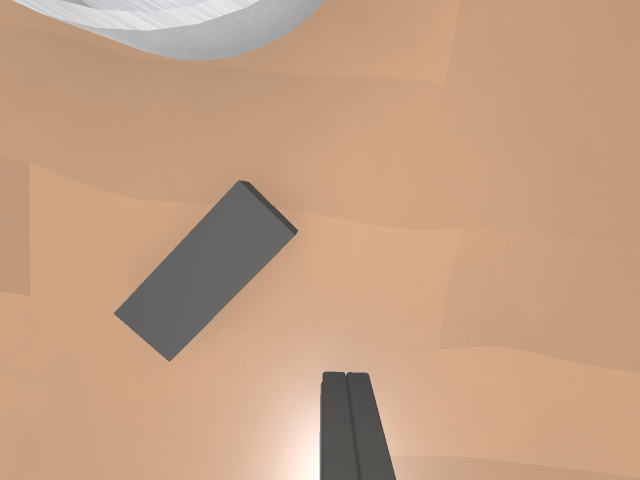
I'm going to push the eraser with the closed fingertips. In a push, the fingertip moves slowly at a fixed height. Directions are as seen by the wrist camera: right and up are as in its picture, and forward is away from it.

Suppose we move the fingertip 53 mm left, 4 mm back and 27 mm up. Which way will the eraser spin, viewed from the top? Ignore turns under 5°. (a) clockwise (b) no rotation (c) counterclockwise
a

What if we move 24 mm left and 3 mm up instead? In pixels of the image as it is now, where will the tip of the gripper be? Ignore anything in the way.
(274, 383)

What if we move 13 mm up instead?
(344, 353)

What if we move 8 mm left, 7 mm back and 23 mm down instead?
(320, 474)

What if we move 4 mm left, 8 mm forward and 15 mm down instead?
(332, 422)

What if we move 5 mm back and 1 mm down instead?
(346, 403)

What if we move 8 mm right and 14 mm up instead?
(368, 350)
